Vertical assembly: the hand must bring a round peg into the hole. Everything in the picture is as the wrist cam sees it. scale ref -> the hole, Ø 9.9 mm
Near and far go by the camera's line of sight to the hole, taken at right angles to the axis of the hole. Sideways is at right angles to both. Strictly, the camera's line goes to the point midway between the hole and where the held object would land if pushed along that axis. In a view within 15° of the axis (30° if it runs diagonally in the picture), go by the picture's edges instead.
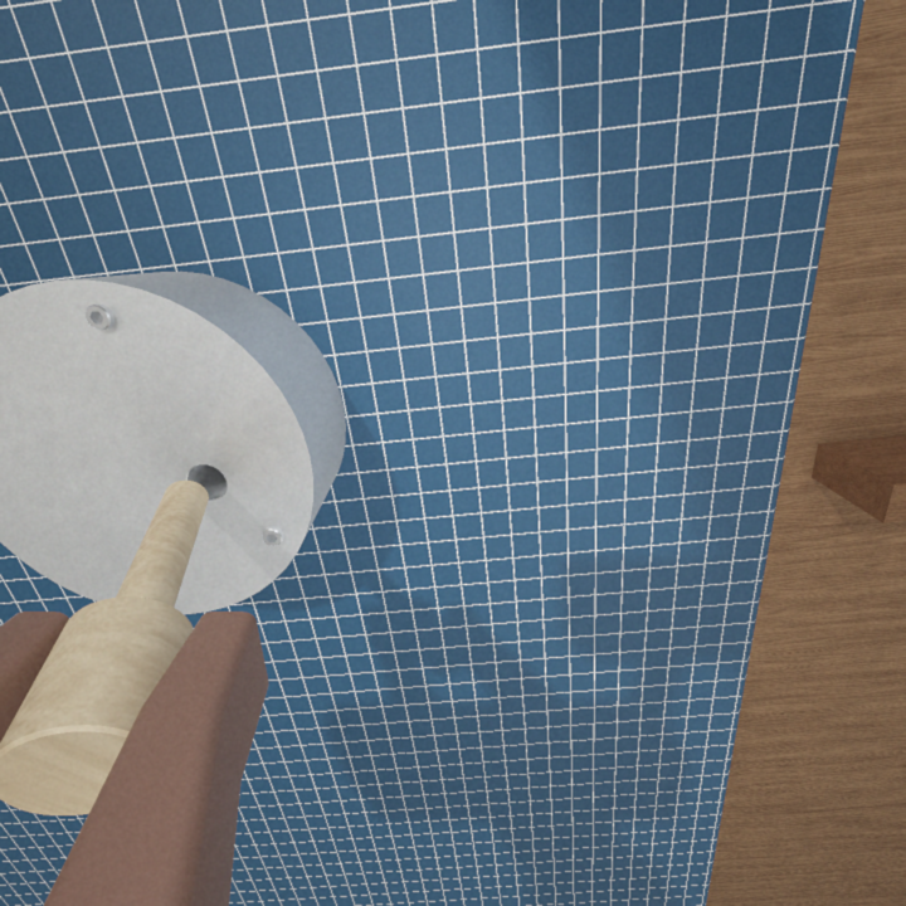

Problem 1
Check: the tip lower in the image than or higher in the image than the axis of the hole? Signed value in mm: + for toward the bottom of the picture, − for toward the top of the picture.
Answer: -0.8

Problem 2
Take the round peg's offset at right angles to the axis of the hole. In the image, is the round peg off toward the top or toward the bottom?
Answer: Top

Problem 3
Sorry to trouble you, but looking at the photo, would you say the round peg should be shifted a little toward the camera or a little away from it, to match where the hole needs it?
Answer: toward

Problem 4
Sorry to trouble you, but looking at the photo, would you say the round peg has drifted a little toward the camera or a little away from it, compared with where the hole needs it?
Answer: away

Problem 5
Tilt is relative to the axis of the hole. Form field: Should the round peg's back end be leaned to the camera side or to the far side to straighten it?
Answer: The back end should be leaned 6.6° to the far side.

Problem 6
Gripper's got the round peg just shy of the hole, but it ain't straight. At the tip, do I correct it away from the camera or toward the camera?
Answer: Toward

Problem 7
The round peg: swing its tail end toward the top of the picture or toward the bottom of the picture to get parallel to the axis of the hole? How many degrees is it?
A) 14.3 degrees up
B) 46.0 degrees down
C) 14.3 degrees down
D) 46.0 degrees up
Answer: A

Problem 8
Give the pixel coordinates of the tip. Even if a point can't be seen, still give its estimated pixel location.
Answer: (186, 497)

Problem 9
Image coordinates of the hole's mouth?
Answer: (206, 482)

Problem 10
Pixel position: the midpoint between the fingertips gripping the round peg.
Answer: (146, 652)

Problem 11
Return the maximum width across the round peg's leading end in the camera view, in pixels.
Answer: 44 px

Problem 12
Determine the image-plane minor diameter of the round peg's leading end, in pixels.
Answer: 32 px

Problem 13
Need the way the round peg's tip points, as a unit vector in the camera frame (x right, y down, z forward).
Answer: [-0.25, -0.48, 0.84]

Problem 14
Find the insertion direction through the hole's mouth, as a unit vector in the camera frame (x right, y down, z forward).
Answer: [0.00, -0.39, 0.92]

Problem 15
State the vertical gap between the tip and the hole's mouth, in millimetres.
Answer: 7.8 mm

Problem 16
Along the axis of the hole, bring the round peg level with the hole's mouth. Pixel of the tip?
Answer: (202, 482)
